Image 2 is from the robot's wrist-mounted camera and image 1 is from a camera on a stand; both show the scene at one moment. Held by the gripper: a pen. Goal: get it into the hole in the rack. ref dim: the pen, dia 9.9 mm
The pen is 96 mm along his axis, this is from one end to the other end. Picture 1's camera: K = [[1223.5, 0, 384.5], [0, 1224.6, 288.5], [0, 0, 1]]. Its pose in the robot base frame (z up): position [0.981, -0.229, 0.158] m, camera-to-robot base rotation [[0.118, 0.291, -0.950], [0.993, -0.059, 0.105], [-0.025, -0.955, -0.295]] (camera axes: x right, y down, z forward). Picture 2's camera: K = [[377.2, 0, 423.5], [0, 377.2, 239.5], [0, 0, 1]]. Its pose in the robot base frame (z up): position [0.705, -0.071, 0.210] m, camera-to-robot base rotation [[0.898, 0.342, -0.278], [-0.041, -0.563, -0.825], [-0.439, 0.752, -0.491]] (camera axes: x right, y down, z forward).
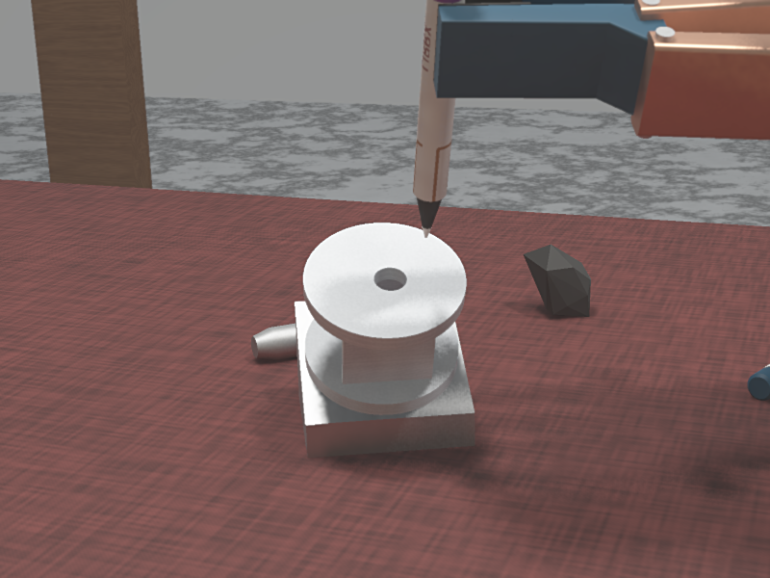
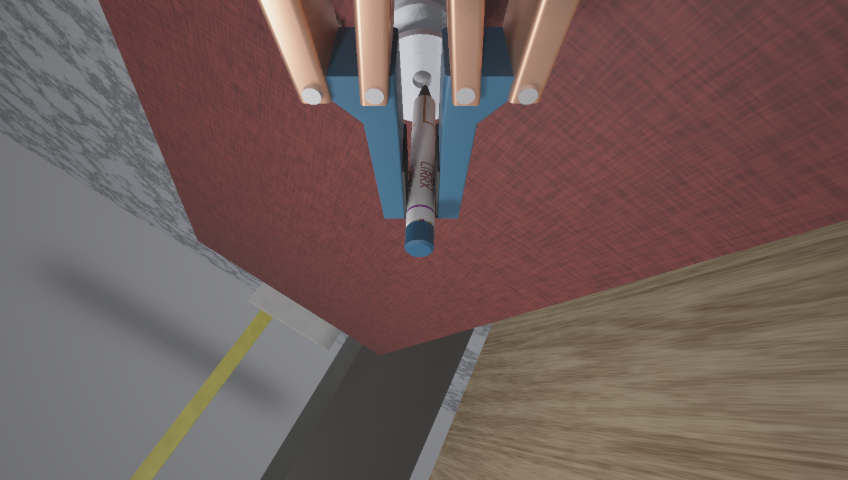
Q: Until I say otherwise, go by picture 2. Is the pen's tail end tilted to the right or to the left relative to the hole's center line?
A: Left
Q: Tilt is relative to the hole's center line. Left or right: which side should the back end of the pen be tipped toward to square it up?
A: Right
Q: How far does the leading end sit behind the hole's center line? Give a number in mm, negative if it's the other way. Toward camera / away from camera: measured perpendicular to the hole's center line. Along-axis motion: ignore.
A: -9.9
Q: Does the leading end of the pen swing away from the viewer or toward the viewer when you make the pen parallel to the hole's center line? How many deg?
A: Toward, 1°
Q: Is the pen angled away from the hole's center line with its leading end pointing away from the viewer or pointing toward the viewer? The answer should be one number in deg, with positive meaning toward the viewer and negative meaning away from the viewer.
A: -1
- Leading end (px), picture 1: (425, 237)
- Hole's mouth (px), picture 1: (390, 279)
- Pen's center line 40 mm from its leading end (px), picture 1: (435, 125)
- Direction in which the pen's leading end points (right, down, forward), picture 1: [-0.04, 0.75, 0.66]
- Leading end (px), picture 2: (425, 82)
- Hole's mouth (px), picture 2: (422, 79)
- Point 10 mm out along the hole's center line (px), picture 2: (422, 91)
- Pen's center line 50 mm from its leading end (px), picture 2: (422, 154)
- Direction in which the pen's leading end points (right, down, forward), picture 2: [0.02, -0.82, 0.58]
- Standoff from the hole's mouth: 18.0 mm
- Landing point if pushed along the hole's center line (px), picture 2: (423, 61)
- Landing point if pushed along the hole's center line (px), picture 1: (422, 279)
